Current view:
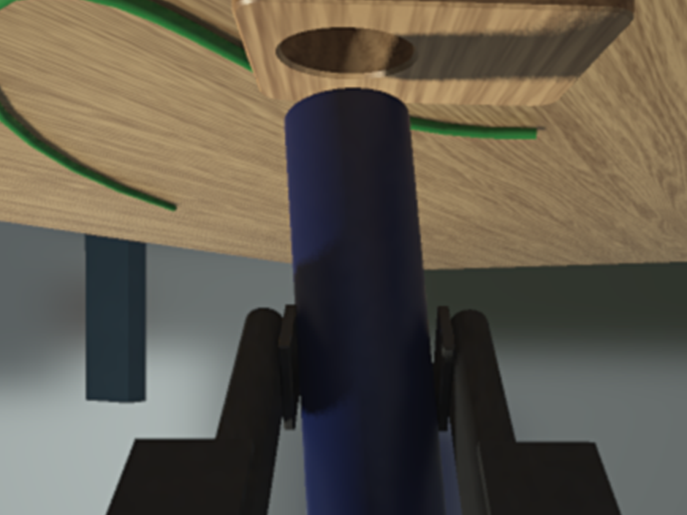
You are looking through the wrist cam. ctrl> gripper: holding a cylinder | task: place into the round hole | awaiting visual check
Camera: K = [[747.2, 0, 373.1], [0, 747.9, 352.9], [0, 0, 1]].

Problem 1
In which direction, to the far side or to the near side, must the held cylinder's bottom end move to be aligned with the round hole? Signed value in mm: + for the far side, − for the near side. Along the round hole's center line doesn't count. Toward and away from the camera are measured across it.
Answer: 0.5
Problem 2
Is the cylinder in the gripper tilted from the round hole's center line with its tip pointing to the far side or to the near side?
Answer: far side
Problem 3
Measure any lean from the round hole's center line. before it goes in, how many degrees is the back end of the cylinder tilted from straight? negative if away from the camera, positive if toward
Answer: +13°
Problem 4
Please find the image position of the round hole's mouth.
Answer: (347, 55)
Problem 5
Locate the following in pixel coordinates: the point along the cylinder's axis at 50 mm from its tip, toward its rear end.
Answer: (363, 345)
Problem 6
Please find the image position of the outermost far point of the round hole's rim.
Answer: (347, 78)
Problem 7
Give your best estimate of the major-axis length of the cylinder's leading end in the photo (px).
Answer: 125 px
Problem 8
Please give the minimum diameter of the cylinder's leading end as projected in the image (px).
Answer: 62 px
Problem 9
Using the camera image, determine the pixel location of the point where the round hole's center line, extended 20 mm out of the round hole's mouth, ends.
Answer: (346, 148)
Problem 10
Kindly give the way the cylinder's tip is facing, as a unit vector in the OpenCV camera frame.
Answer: [-0.08, -0.98, 0.19]
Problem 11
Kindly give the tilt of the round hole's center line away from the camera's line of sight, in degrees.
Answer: 70 degrees
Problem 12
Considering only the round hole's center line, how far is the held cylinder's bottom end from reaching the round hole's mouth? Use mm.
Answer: 14.3 mm
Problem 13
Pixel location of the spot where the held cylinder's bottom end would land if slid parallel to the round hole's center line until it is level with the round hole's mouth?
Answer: (347, 54)
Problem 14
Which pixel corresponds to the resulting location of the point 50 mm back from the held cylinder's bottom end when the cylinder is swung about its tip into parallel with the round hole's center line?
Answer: (345, 350)
